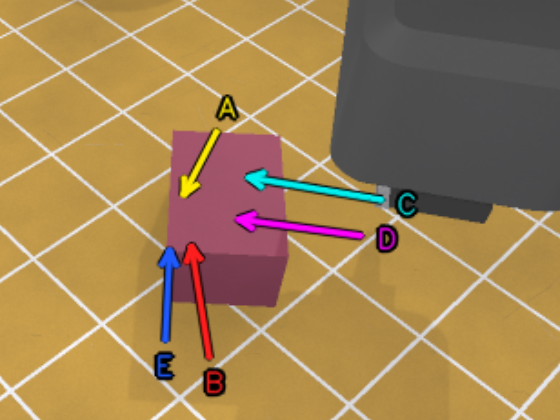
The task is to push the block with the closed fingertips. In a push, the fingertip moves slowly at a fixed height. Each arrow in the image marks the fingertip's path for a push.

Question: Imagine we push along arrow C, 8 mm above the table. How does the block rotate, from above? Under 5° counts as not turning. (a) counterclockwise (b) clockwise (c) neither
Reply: a
